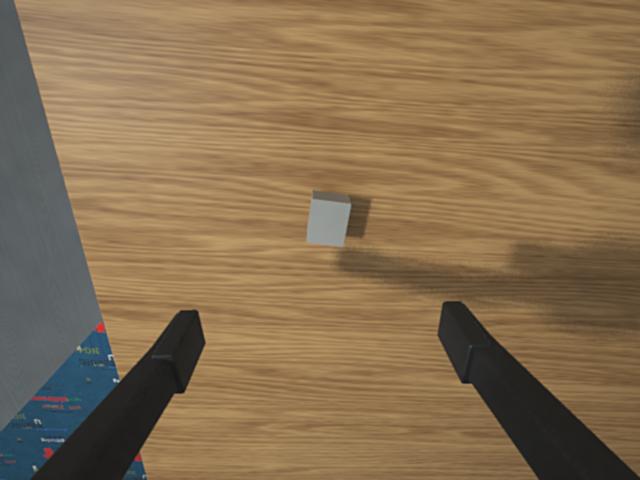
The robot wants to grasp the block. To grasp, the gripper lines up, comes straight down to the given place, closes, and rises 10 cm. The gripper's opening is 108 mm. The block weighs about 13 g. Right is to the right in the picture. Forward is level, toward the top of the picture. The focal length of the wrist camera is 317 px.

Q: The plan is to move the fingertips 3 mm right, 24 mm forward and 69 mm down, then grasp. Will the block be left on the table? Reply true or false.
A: true

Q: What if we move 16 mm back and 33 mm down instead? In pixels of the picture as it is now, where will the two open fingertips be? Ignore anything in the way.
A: (225, 309) and (414, 303)

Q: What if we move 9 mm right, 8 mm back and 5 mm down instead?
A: (227, 331) and (451, 324)

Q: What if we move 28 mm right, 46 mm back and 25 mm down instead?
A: (276, 358) and (459, 352)

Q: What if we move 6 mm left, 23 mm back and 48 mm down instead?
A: (223, 303) and (395, 298)
